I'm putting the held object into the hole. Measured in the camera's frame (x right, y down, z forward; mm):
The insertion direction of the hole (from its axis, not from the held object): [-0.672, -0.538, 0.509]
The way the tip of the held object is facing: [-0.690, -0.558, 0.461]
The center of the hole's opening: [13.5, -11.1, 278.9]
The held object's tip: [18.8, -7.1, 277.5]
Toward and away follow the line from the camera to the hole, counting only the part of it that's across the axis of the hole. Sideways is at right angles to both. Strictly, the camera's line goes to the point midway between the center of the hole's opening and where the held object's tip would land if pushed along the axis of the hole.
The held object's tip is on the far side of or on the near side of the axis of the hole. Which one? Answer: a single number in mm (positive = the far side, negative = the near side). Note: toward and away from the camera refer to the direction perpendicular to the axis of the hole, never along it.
2
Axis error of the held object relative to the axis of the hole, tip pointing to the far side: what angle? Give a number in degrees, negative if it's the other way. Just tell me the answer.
-3
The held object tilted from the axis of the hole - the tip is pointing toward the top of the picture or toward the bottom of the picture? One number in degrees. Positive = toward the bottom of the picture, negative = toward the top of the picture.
0
